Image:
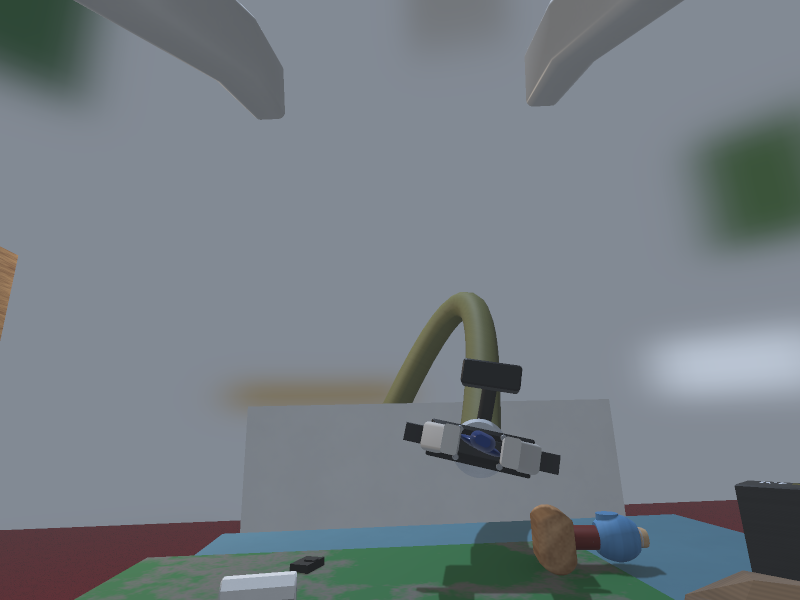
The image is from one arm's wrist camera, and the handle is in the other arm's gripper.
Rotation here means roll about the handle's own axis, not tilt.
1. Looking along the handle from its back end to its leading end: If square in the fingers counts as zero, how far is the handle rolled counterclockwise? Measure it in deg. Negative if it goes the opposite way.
14
